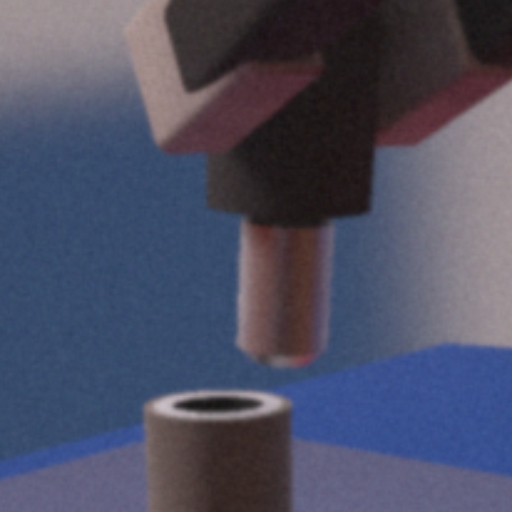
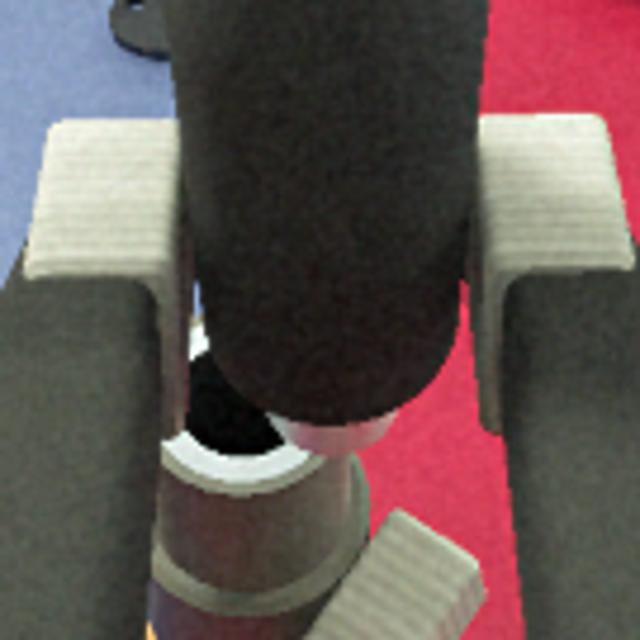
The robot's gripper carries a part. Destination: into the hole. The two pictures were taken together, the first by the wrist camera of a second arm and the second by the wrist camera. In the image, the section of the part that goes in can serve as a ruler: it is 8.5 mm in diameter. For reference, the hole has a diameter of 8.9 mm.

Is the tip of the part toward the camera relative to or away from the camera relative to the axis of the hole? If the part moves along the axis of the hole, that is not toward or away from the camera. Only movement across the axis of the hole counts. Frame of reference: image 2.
Toward
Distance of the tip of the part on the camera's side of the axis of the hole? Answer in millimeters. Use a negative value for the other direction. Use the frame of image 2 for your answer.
3
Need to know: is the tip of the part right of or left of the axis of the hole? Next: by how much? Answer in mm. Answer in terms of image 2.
Right, 6 mm
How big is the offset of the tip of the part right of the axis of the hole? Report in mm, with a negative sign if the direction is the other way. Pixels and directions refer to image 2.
6
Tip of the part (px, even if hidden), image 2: [332, 401]
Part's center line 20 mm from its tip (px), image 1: [291, 137]
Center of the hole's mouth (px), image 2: [243, 397]
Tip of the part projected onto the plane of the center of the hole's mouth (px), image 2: [332, 431]
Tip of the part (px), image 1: [281, 359]
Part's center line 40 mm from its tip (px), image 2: [327, 76]
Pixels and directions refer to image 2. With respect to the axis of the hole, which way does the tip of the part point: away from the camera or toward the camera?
Away
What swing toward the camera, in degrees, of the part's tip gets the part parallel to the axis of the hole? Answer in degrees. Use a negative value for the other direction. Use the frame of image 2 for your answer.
5
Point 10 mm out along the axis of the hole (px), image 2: [239, 318]
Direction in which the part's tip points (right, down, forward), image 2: [-0.02, 0.49, 0.87]
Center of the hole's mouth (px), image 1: [218, 404]
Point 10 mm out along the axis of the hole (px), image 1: [215, 297]
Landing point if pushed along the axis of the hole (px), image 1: [282, 400]
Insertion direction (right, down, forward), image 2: [-0.03, 0.57, 0.82]
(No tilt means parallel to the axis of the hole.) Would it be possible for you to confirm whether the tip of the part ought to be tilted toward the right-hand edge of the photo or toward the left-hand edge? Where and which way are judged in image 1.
It ought to be tilted toward the right-hand edge.
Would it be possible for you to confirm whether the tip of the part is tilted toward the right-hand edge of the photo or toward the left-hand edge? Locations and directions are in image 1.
It is tilted toward the left-hand edge.
